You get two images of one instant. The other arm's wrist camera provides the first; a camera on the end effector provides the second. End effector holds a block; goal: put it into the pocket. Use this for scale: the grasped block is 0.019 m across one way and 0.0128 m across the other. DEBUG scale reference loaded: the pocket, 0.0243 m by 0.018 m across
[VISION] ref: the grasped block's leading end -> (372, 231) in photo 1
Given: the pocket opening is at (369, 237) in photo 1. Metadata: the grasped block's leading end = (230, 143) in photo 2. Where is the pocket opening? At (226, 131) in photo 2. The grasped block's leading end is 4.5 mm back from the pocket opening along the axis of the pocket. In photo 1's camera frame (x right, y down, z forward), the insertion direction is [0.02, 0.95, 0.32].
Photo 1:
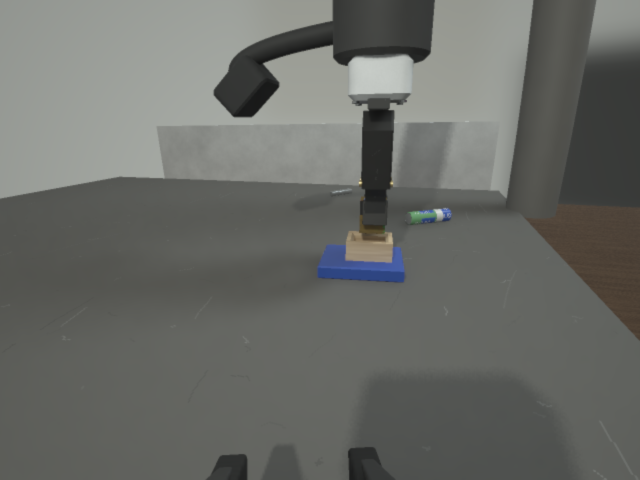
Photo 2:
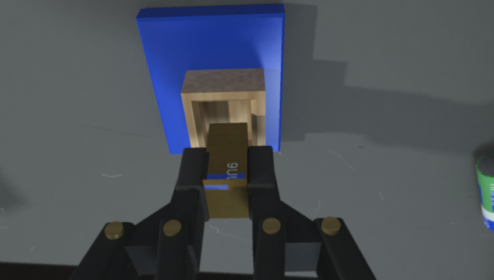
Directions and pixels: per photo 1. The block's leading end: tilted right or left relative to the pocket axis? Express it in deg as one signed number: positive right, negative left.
-1
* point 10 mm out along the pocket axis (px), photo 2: (225, 150)
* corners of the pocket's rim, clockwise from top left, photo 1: (354, 233), (385, 234), (385, 241), (353, 240)
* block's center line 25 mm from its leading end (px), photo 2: (227, 199)
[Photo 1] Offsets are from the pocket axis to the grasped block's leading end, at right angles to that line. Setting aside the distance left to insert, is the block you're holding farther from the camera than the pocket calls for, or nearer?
Farther
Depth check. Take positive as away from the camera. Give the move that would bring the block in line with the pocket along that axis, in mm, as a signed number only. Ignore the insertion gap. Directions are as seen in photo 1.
-1.3
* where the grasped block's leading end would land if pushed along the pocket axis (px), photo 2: (230, 134)
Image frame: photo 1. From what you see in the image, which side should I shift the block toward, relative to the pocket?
The left
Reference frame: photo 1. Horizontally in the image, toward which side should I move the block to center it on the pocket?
The left.
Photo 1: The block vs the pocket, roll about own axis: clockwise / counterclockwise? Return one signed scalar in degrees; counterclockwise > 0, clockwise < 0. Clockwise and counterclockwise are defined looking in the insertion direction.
0
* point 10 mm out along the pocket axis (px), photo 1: (370, 224)
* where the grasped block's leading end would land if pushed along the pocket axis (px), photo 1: (371, 236)
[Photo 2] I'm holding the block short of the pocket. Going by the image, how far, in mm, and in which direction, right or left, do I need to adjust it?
1.5 mm, left
